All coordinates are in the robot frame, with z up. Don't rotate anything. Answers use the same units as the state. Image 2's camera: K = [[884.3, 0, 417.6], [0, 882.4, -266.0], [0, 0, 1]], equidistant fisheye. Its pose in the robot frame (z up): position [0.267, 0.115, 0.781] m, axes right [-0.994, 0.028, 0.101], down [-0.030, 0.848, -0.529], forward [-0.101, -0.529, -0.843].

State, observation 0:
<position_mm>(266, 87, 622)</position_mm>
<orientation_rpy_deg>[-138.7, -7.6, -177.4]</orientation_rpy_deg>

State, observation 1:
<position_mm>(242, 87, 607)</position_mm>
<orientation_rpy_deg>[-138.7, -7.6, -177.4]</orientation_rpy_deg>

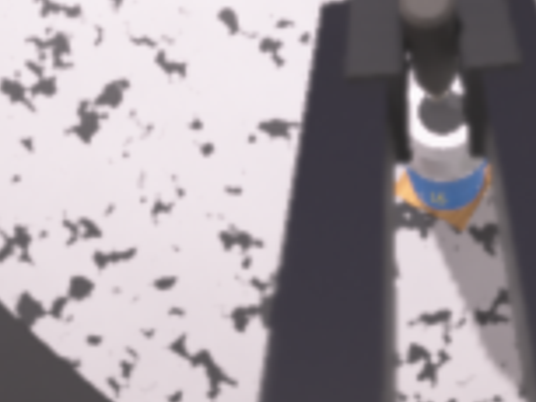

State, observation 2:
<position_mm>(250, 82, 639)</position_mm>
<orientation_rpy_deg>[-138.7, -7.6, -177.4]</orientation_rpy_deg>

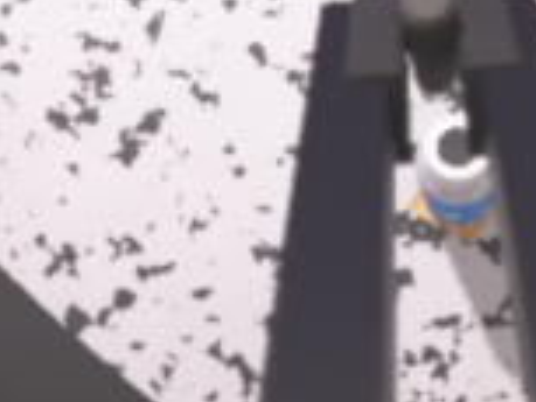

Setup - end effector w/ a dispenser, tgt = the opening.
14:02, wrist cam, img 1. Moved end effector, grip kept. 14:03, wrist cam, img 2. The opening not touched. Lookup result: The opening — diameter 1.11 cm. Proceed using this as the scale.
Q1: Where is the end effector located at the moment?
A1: (250, 82, 639)

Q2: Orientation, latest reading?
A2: [-138.7, -7.6, -177.4]

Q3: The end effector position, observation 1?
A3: (242, 87, 607)

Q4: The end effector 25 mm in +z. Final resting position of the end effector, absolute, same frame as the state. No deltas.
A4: (250, 82, 664)
